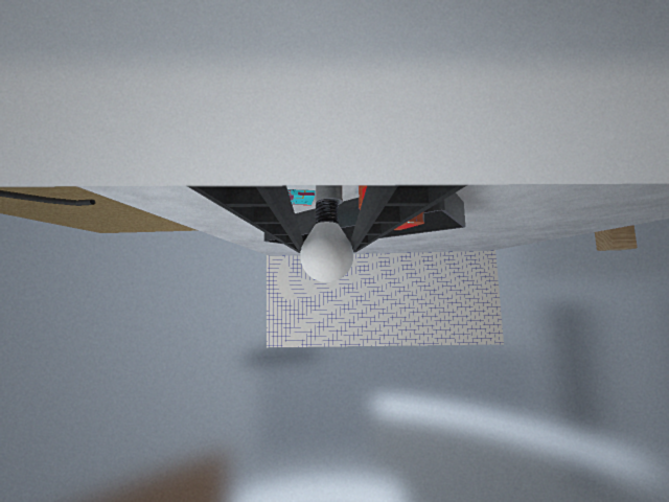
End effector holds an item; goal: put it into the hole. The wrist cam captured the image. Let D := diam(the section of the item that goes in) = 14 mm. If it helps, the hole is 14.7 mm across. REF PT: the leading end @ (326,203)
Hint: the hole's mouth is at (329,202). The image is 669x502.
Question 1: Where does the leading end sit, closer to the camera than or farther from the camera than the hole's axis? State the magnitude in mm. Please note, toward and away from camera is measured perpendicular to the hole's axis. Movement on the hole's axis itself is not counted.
Unclear from this view: somewhere between 19.0 mm closer and 9.0 mm closer. I'd look again from closer, or from another side.

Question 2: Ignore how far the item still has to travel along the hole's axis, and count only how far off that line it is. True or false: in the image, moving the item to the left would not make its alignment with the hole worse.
False

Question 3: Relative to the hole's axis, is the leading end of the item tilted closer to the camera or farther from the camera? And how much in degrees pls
6° farther

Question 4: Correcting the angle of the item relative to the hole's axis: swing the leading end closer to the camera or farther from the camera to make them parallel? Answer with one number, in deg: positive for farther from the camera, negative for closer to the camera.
-6

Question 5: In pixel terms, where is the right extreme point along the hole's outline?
(340,201)

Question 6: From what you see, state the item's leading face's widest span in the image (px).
23

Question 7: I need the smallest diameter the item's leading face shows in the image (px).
9

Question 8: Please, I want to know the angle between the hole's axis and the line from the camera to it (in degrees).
73

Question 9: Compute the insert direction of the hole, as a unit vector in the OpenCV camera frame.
[-0.02, -1.00, 0.10]

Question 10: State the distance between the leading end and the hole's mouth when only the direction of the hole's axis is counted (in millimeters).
5.5

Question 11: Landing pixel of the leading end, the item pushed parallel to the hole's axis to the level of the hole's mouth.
(326,194)
